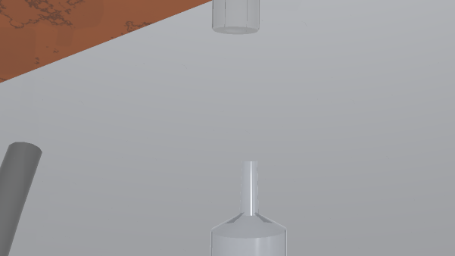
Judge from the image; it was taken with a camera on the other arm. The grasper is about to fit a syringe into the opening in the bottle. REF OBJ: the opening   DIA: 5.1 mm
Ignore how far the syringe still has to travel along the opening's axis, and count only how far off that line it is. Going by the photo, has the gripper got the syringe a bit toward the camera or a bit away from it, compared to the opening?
A bit toward the camera, 10.0 mm.
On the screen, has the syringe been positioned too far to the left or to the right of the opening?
It has been positioned too far to the right.
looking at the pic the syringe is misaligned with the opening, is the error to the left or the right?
to the right
